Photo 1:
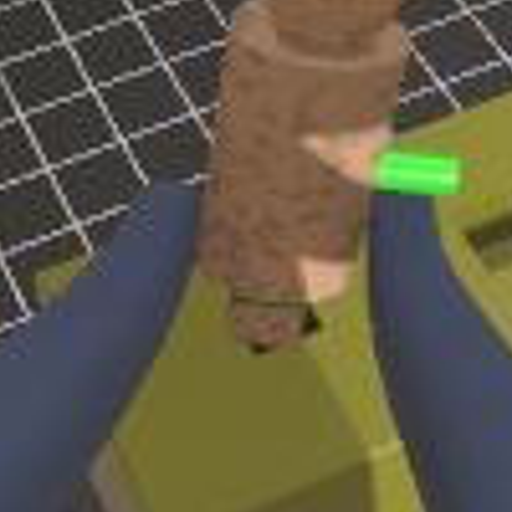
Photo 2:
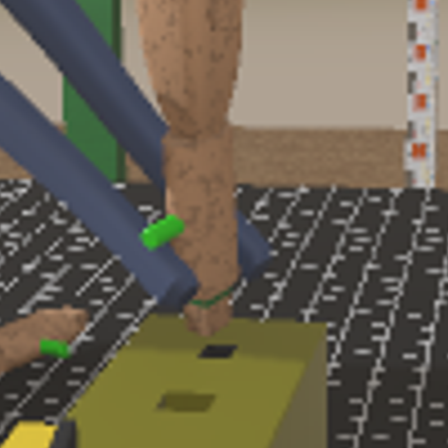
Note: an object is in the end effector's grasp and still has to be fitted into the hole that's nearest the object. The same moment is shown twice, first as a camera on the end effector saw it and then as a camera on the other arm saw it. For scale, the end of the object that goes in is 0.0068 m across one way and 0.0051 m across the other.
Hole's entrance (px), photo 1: x=277, y=321
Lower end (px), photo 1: x=262, y=325
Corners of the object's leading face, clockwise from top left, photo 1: x=228, y=301, x=297, y=309, x=296, y=349, x=226, y=341
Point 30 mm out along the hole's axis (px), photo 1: x=266, y=118
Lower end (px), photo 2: x=208, y=326
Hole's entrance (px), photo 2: x=218, y=351
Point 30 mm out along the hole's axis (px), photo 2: x=215, y=187
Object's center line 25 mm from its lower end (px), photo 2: x=201, y=199
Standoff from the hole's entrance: 3.7 mm
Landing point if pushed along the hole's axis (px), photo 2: x=209, y=346
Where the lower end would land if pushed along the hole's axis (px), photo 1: x=264, y=346
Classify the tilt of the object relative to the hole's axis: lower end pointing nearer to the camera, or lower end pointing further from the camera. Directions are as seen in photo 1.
Nearer
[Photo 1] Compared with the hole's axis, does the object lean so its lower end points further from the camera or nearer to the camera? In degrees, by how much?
4 degrees nearer
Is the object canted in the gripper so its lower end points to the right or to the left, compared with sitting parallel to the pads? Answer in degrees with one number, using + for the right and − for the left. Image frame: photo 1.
-9
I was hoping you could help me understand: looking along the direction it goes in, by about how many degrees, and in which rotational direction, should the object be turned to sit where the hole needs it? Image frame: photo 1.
27° counterclockwise
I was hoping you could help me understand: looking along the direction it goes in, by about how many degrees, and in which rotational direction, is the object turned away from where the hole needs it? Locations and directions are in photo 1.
27° clockwise
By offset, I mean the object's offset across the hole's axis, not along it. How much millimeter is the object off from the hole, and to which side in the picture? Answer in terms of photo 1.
1.5 mm to the left
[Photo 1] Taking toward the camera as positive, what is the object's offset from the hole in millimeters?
3.0 mm
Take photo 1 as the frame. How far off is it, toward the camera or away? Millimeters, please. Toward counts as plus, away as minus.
+3.0 mm
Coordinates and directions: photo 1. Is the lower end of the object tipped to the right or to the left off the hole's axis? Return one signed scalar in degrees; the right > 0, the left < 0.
-10
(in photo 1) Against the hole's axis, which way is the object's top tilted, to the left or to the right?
Right
